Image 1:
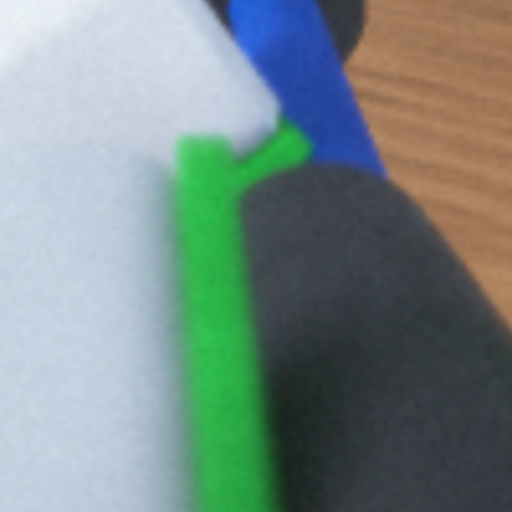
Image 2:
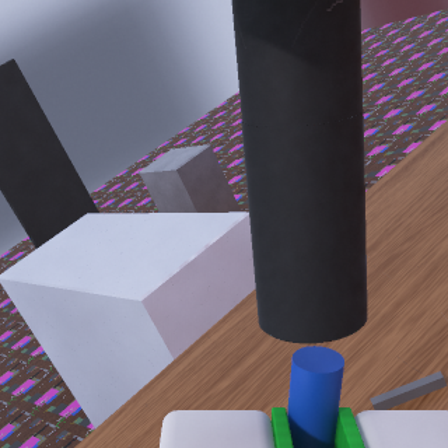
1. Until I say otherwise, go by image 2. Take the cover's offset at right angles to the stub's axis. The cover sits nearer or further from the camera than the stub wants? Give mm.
Nearer, 2 mm.
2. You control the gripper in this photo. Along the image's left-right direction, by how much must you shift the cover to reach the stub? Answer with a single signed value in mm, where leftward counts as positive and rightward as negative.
-1 mm
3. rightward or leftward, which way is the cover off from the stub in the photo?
leftward
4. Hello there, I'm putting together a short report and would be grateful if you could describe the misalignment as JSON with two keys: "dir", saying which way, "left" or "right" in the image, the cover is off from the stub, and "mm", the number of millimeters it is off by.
{"dir": "left", "mm": 1}
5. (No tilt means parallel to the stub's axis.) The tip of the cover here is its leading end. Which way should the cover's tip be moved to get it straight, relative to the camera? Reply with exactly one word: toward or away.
away
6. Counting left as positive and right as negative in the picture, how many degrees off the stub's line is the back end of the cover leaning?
7.8°
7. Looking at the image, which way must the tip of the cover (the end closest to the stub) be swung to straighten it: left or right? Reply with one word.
left
